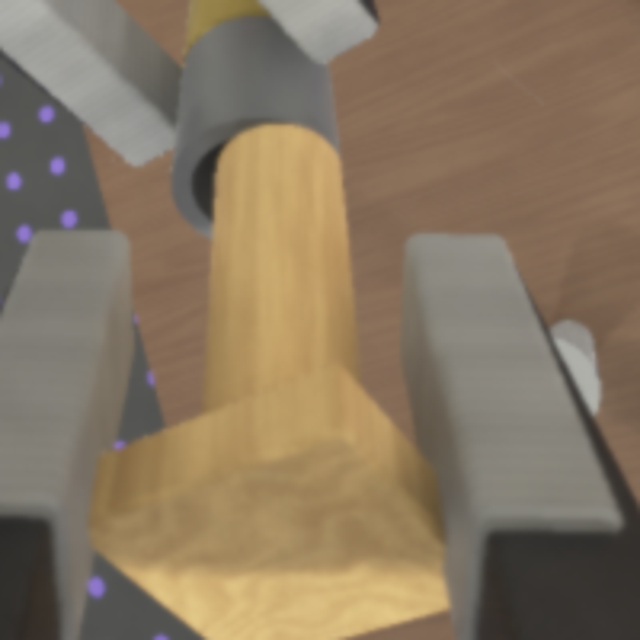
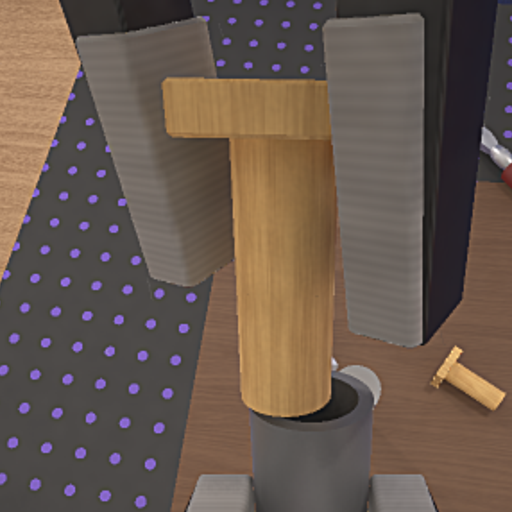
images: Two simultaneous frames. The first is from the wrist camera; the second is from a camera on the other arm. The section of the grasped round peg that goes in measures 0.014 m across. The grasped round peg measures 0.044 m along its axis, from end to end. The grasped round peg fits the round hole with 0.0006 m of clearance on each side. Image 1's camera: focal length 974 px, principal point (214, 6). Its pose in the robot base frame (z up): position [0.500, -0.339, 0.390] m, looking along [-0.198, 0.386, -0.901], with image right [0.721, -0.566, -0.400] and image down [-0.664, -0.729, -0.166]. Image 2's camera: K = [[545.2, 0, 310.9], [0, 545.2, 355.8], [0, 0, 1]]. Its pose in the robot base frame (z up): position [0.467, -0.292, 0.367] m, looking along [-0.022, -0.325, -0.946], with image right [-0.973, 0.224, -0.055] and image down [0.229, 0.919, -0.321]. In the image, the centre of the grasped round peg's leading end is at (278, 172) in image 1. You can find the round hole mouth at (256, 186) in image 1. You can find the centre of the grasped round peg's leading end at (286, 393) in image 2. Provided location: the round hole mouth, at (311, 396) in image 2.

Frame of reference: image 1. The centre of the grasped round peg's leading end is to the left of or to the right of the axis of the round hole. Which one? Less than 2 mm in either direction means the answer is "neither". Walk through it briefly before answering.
Tip at (278, 172), round hole at (256, 186)
Gap along the axis ≈ 1.4 mm
Pushed straight in, it lands at (278, 164)
Its miss has a component of 22.3 px to the right
Scale that way ≈ 8.72 px/mm
Offset = 22.3 / 8.72 = 2.6 mm
So: Right
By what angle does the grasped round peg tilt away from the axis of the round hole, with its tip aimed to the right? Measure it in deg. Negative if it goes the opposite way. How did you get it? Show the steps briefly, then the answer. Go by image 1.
Tip at (278, 172)
30 mm back along its center line: (282, 405)
If it were straight, that would be at (286, 402)
The difference has a component of 3.9 px to the left
At about 11.6 px/mm, that's 3.9 / 11.6 = 0.3 mm
Its back end leans asin(0.3 / 30) = 1° that way, so its tip points to the right
So: 1
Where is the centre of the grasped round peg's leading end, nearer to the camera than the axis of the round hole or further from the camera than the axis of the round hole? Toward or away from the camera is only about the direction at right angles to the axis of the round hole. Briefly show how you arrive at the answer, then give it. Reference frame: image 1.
Image 1: tip at (278, 172), round hole at (256, 186)
Image 2: tip at (286, 393), round hole at (311, 396)
Let g be the gap along the axis, d the offset away from image 1's camera, and s the offset to the right in image 1
s ≈ 2.6 mm
In image 1 it looks -1.5 mm out along the axis: 0.66 g + 0.75 d - 0.01 s = -1.5
In image 2 it looks 0.6 mm out along the axis: 0.87 g + 0.42 d + 0.28 s = 0.6
Solving: g = 1.4 mm, d = -3.2 mm
So: Nearer
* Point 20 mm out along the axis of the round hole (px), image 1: (257, 323)
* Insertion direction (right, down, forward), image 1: [0.03, -0.52, 0.86]
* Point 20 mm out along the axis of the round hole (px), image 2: (311, 276)
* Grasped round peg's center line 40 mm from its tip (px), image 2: (284, 114)
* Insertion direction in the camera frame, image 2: [0.00, 0.90, 0.43]
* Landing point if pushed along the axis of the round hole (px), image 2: (286, 401)
